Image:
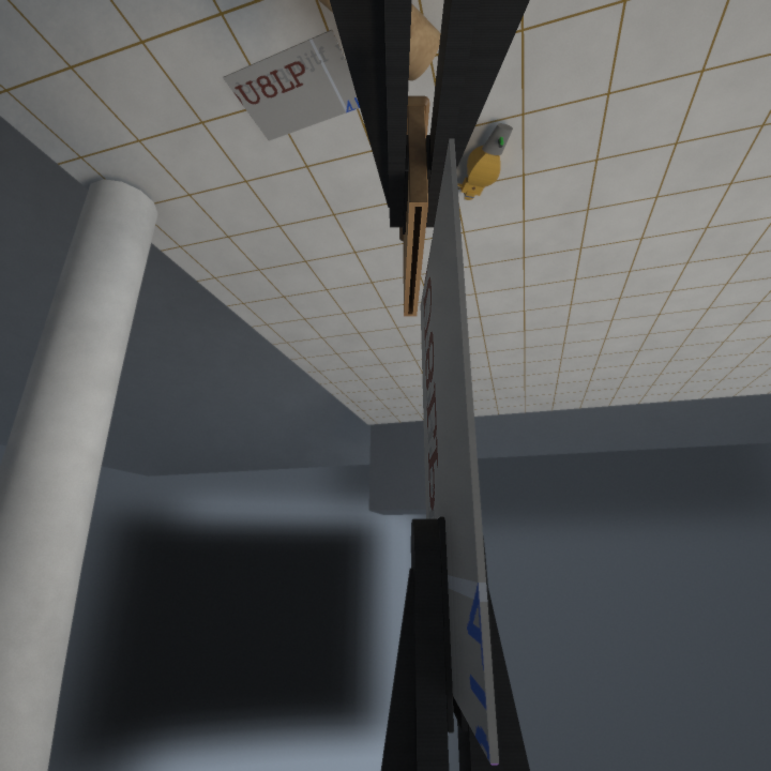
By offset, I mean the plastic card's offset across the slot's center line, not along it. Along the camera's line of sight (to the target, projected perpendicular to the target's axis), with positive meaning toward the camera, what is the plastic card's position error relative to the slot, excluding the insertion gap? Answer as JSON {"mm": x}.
{"mm": 35.3}

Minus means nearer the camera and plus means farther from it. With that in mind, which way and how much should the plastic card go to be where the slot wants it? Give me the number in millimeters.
+35.3 mm

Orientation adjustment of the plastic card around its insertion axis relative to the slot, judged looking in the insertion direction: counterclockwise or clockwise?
counterclockwise

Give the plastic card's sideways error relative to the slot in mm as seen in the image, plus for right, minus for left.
+5.4 mm

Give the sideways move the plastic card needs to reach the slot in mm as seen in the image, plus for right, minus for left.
-5.4 mm
